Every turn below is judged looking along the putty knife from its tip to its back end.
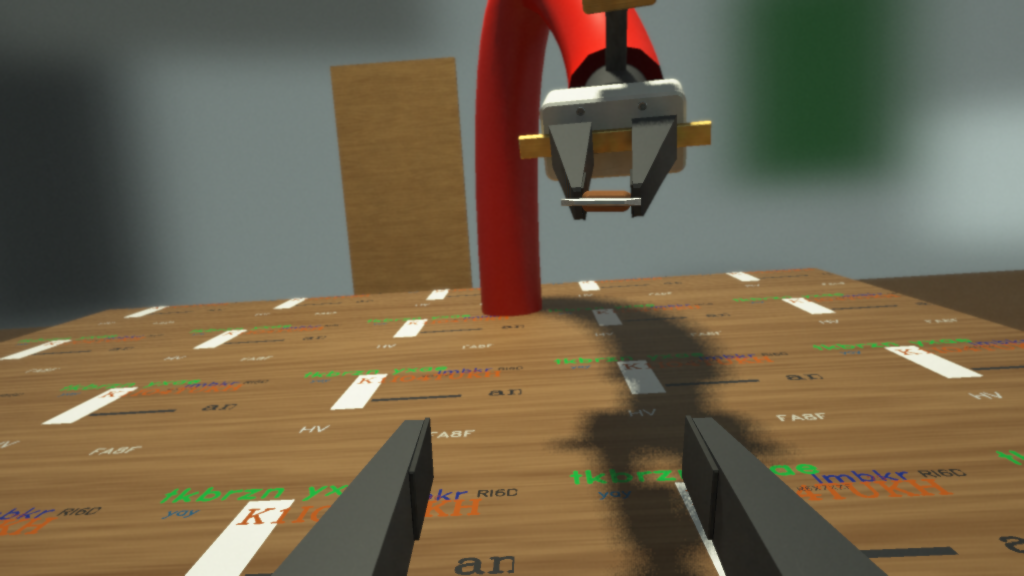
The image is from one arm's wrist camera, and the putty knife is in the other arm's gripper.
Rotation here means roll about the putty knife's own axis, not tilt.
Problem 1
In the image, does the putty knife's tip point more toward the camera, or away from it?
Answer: toward
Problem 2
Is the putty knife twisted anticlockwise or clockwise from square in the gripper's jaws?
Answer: clockwise
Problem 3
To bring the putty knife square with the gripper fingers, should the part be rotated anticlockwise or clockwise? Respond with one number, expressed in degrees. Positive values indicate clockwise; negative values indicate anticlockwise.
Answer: -3
